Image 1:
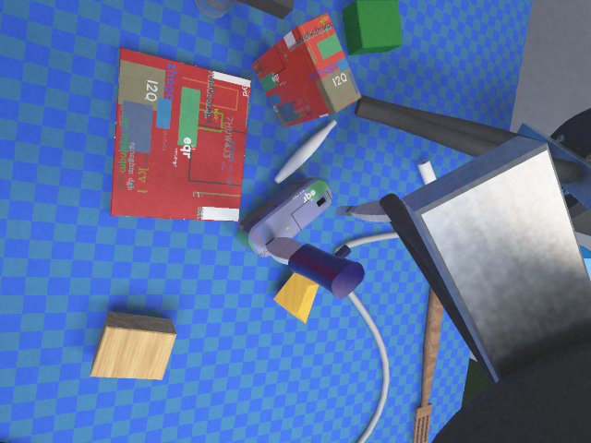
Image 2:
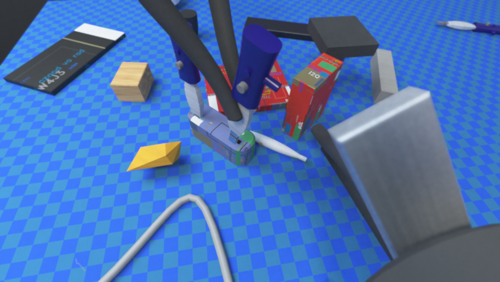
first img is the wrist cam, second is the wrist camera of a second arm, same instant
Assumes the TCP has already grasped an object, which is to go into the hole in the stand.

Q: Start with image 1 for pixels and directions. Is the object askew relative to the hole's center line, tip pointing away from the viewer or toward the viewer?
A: Toward
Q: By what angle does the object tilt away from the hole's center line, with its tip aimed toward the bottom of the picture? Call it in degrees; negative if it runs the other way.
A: 7
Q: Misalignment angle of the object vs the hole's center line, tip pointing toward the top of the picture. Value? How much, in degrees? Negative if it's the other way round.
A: -7
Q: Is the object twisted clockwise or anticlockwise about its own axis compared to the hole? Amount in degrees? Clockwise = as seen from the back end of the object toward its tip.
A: Can't tell exactly from this view: probably between 8° clockwise and 23° anticlockwise. A closer look or another angle would help.
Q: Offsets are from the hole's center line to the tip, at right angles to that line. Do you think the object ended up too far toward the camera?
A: No
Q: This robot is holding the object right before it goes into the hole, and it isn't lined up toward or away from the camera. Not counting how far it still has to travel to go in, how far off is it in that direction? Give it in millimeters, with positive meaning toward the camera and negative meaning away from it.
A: -6.9 mm
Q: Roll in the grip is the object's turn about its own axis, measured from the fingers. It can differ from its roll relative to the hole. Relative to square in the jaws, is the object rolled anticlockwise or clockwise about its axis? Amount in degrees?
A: Hard to tell from this view: probably between 23° clockwise and 7° anticlockwise. I'd look again from closer, or from another side.
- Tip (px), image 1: (338, 210)
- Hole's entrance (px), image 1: (321, 201)
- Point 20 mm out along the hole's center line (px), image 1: (339, 204)
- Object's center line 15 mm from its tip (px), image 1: (357, 210)
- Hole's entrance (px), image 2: (237, 140)
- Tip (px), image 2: (232, 140)
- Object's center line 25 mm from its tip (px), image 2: (237, 123)
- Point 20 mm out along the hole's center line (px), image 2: (236, 123)
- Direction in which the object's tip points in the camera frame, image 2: [-0.19, 0.43, 0.88]
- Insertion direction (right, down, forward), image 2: [-0.04, 0.59, 0.81]
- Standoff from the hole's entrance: 9.9 mm
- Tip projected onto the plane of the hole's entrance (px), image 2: (233, 148)
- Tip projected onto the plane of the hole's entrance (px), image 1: (329, 209)
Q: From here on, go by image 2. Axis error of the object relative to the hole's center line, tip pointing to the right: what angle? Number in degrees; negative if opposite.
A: -8
